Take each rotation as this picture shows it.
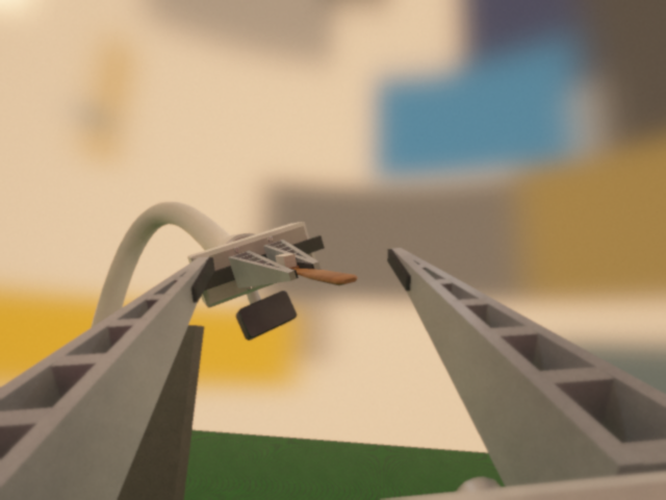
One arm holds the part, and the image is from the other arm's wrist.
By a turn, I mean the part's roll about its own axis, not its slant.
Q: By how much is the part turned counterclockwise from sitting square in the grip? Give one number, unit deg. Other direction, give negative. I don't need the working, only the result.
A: -7
